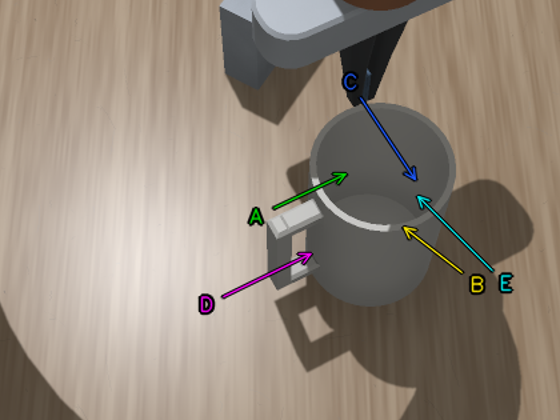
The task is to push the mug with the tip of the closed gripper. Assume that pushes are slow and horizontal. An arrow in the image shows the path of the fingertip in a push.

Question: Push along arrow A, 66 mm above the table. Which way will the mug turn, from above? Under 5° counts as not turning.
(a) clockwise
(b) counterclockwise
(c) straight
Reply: a

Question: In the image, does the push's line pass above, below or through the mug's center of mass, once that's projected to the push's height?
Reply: Above it

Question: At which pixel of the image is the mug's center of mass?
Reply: [364, 219]

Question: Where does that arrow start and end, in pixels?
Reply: From [274, 208] to [345, 174]
